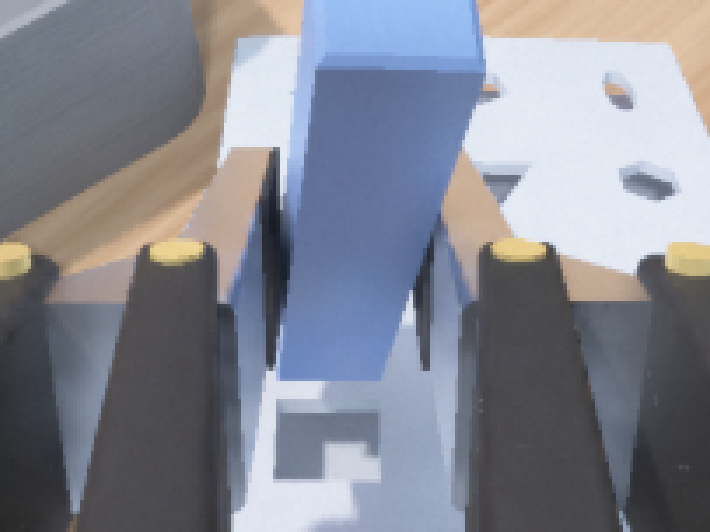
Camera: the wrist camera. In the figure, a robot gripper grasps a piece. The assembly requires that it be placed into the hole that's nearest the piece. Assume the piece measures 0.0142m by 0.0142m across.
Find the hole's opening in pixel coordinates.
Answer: (327, 439)
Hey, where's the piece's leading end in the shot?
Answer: (326, 336)
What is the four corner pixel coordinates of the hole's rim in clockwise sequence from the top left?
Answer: (277, 399), (379, 399), (381, 481), (272, 481)
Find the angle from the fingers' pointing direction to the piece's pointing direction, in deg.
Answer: 49°
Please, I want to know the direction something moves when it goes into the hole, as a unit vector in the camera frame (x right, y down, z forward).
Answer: [0.01, 0.67, 0.74]
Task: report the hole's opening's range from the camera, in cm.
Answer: 15.9 cm
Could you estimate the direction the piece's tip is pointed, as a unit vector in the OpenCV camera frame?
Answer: [-0.10, 0.37, 0.92]
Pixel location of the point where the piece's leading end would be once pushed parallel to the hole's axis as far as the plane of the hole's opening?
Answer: (327, 394)
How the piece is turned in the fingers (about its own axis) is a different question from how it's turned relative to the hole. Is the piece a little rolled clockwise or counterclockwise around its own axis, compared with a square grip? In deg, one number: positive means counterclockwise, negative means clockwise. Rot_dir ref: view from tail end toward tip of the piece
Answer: +3
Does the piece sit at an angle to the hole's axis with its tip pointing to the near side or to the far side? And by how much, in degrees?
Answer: Far side, 20°
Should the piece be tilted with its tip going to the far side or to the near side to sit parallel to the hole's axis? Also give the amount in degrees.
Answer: Near side, 20°
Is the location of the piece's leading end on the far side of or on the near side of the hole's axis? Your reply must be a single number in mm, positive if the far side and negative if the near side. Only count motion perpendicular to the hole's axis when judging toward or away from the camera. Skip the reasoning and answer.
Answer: +9
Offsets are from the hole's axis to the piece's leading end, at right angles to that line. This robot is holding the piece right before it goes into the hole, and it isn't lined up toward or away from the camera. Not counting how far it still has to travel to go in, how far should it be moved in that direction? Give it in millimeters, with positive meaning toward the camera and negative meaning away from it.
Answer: +9 mm
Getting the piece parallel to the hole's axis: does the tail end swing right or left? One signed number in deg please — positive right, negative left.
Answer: -5
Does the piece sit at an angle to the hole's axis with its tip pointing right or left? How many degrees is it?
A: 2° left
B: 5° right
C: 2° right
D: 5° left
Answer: D
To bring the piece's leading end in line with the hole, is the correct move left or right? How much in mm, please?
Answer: 0 mm
